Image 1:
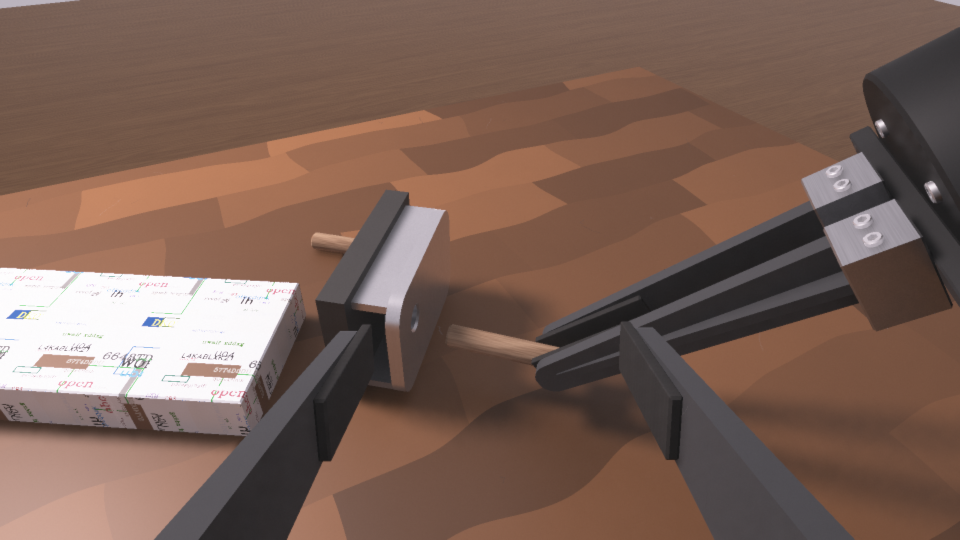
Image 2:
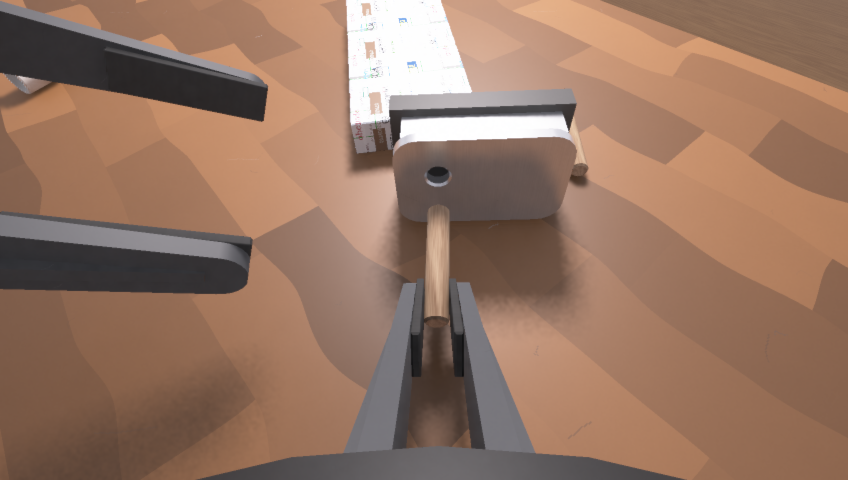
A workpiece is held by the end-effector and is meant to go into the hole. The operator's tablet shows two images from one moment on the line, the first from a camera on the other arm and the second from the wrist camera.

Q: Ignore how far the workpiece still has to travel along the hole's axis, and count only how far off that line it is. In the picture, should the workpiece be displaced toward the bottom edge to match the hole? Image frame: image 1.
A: No
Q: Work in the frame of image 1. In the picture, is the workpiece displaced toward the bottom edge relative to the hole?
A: Yes
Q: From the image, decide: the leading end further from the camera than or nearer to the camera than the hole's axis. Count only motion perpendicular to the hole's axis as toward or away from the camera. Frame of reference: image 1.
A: Further
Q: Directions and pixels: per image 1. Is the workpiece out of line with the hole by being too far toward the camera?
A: No
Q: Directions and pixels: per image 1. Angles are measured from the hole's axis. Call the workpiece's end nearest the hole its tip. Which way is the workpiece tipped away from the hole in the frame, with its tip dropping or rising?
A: rising
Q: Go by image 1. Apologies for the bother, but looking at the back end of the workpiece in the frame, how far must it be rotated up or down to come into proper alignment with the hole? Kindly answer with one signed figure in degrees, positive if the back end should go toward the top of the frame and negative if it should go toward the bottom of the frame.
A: +4°
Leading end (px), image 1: (448, 334)
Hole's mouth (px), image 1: (415, 317)
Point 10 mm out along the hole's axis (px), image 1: (443, 321)
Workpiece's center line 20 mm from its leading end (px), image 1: (503, 347)
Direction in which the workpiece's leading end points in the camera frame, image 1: [-0.97, -0.20, 0.14]
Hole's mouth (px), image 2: (438, 176)
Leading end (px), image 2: (438, 210)
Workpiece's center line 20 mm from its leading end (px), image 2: (437, 254)
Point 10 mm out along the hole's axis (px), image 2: (438, 195)
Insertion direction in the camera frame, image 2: [0.01, -0.79, 0.61]
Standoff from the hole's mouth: 0.0117 m
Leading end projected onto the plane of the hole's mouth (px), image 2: (438, 187)
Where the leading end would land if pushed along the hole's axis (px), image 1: (416, 330)
